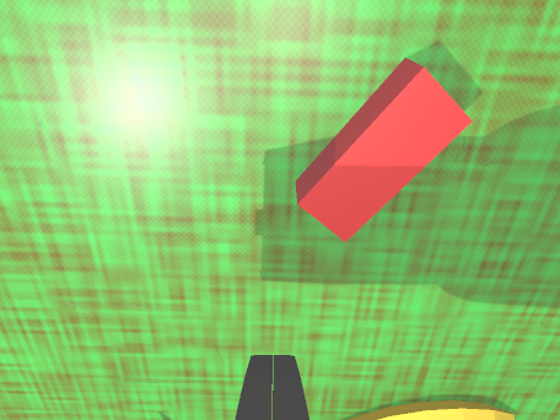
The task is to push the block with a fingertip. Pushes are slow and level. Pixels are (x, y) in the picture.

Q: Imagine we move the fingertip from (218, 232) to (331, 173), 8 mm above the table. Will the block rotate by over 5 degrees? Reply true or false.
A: false
